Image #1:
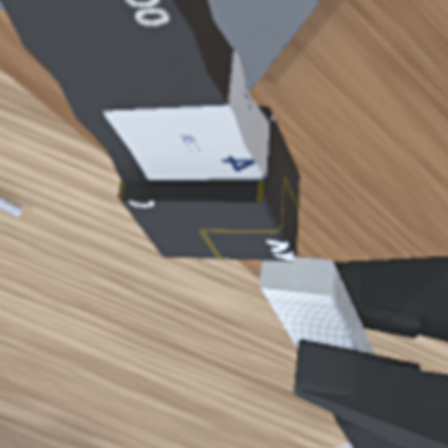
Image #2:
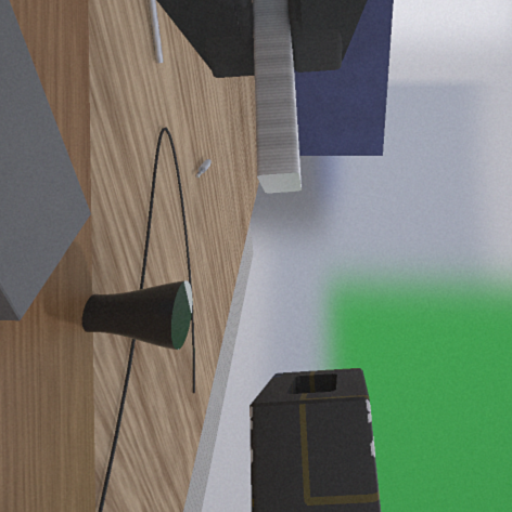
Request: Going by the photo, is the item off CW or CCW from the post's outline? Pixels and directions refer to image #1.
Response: It's off 3.4° CCW.
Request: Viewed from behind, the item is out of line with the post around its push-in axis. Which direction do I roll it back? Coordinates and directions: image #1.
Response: Clockwise
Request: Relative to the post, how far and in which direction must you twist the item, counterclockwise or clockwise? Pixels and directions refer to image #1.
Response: Twist it 3.4° clockwise.
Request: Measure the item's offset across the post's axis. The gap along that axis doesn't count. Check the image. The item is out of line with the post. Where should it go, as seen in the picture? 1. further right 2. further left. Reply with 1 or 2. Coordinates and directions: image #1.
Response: 1
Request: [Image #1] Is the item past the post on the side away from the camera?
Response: No
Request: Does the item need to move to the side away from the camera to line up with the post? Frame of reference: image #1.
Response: Yes
